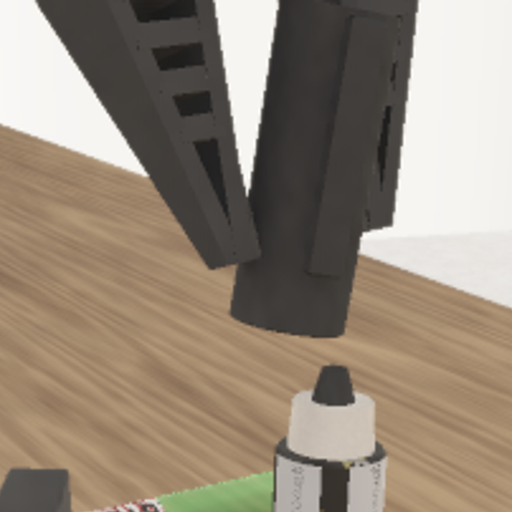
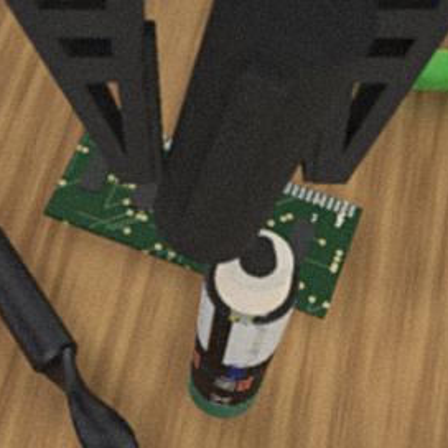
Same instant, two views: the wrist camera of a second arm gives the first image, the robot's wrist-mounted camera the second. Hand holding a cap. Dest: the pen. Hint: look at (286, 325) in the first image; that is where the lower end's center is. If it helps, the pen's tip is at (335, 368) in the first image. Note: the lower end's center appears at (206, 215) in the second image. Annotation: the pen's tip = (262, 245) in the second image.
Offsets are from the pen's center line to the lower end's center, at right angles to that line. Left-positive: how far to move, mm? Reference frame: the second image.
-10 mm
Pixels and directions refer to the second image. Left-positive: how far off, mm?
10 mm
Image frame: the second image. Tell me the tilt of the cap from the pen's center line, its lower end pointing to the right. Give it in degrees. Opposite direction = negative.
-8.7
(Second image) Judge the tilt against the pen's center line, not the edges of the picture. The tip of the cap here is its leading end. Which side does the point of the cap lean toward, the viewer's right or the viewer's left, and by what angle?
The viewer's left, 8.7°
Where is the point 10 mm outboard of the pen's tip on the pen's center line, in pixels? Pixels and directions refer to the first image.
(338, 301)
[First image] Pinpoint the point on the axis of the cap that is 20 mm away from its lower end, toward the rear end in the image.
(310, 182)
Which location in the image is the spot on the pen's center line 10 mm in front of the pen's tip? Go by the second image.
(271, 212)
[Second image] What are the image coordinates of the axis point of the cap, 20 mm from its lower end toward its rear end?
(240, 136)
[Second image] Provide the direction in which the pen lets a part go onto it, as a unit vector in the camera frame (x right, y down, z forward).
[-0.09, 0.32, 0.94]
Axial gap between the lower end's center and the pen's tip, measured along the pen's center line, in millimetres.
8 mm
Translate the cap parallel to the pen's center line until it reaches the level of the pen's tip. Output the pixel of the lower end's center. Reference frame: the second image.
(202, 241)
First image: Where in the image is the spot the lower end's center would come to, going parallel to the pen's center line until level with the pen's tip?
(284, 377)
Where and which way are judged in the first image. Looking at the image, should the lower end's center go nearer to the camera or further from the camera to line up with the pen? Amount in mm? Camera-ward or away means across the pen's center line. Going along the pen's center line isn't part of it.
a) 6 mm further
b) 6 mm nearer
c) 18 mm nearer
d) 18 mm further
a
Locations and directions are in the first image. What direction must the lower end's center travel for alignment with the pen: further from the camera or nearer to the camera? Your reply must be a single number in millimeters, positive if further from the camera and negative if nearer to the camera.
+6
